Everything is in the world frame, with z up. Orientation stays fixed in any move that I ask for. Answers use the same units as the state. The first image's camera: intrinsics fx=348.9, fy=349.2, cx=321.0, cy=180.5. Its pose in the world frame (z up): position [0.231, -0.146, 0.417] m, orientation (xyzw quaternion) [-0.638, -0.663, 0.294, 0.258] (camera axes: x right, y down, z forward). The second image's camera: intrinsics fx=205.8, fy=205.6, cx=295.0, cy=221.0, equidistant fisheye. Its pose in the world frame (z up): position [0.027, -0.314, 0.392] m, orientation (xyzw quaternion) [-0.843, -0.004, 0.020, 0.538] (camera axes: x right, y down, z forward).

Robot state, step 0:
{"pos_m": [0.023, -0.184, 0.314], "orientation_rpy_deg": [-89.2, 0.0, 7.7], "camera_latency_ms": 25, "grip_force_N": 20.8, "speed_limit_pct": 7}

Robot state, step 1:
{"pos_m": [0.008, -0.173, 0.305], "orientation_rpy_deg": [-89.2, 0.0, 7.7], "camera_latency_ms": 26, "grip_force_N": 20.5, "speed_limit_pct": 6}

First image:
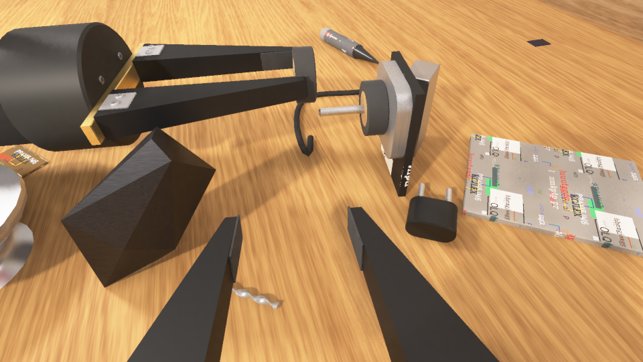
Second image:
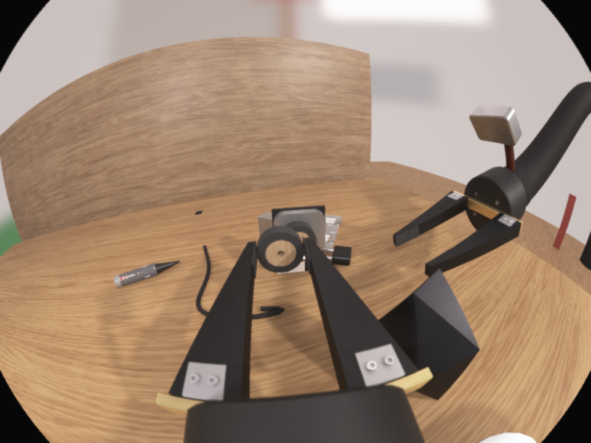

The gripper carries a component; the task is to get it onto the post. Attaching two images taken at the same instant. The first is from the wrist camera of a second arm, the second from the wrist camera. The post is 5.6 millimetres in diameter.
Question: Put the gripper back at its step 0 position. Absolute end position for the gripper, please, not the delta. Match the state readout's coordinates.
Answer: [0.023, -0.184, 0.314]
